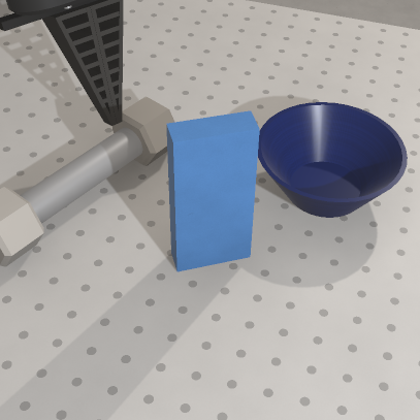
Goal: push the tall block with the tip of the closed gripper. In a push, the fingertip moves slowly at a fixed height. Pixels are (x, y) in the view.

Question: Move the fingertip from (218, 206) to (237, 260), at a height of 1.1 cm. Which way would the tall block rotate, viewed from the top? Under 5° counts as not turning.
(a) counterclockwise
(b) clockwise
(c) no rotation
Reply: b
